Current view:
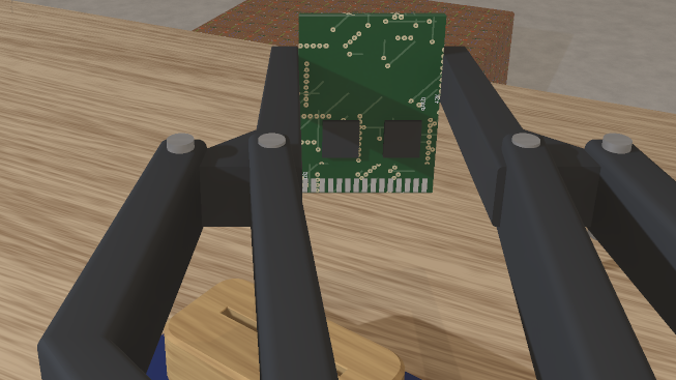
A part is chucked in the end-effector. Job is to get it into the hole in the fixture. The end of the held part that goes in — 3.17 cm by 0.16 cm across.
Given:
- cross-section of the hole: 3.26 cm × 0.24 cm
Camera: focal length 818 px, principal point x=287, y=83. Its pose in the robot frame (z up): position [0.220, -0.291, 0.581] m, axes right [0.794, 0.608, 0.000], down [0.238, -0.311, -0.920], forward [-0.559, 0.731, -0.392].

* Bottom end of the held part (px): x=364, y=191
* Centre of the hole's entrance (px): x=280, y=339
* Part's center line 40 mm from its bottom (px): x=371, y=31
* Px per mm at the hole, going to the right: 4.6
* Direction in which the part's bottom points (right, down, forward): [0.00, 0.92, 0.39]
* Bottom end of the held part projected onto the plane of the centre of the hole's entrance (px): x=361, y=264
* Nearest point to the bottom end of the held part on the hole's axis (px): x=280, y=258
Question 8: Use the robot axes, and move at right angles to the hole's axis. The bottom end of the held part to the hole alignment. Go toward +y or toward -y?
-y
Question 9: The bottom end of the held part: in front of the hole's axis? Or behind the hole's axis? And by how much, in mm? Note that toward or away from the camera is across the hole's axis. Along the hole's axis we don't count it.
Behind, 28.0 mm
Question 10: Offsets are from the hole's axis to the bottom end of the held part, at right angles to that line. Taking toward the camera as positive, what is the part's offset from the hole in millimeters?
-28.0 mm
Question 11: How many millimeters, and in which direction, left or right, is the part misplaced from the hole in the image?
18.2 mm, right
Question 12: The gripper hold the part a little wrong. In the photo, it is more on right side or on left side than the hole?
Right side
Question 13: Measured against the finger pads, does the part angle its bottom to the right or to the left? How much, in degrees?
0.0 deg
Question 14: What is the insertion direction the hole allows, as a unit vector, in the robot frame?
[0.00, 0.00, -1.00]
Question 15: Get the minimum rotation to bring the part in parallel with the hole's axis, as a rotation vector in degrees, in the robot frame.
[0, 0, 0]
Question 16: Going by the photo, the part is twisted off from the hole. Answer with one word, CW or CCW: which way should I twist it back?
CW
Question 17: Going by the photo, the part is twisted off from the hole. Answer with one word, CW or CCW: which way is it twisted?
CCW
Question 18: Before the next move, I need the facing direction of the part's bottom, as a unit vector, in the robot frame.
[0.00, 0.00, -1.00]
